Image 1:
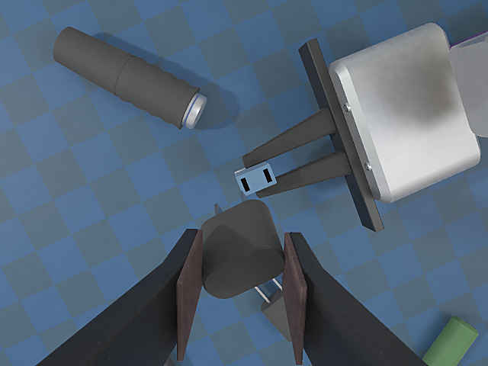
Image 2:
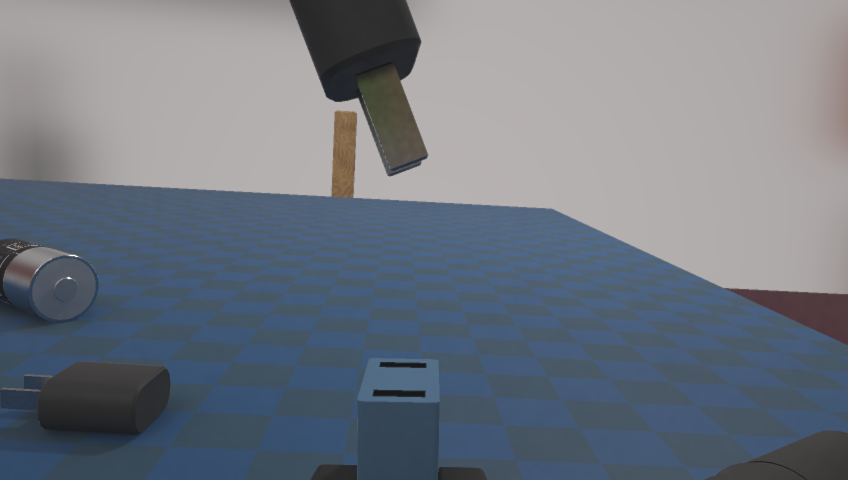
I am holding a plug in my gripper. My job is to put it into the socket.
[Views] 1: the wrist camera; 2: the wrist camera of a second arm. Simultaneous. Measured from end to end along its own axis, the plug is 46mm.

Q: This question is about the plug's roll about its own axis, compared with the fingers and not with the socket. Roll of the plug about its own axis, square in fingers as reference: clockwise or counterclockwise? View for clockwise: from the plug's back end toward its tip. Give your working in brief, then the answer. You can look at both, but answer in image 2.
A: Across its tip, its midline runs from [389, 174] to [425, 161]
Square in the fingers, that would run from [391, 174] to [423, 161]
So it's rolled about 28° counterclockwise
=> Counterclockwise
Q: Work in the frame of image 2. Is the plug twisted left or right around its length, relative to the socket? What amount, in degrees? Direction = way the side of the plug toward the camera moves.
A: 7° right
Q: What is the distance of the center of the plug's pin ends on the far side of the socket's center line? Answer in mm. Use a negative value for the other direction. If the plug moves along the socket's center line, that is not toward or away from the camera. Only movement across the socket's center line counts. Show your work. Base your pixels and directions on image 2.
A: Tip at [407, 168], socket at [401, 378]
Gap along the axis ≈ 30.8 mm
Pushed straight in, it lands at [405, 348]
Its miss has a component of 29.3 px away from the camera
Scale that way ≈ 1.95 px/mm
Offset = 29.3 / 1.95 = 15.0 mm
=> 15.0
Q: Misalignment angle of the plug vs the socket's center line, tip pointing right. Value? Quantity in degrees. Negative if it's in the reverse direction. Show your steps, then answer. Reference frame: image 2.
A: Tip at [407, 168]
20 mm back along its center line: [363, 53]
If it were straight, that would be at [409, 43]
The difference has a component of 45.5 px left
At about 6.17 px/mm, that's 45.5 / 6.17 = 7.4 mm
Its back end leans asin(7.4 / 20) = 22° that way, so its tip points right
=> 22
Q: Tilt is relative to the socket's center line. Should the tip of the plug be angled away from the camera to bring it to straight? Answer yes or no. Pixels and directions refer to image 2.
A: yes
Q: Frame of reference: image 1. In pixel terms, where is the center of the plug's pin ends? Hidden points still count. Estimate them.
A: [231, 202]
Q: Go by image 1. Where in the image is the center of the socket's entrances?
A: [256, 180]
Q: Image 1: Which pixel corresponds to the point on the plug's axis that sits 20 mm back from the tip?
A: [236, 229]
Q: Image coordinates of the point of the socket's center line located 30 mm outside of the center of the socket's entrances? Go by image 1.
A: [262, 189]
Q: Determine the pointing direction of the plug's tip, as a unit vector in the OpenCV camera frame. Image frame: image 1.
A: [-0.13, -0.50, 0.86]
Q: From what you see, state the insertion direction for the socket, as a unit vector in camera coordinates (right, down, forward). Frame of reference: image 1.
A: [-0.06, -0.14, 0.99]
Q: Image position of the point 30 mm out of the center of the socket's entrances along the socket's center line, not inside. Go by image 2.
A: [403, 177]
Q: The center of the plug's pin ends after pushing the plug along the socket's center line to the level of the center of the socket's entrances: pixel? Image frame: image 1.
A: [230, 191]
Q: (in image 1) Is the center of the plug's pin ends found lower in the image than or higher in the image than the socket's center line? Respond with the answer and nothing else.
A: Lower
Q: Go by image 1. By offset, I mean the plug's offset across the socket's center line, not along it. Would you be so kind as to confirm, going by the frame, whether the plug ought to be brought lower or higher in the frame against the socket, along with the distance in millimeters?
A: Higher, 5.7 mm
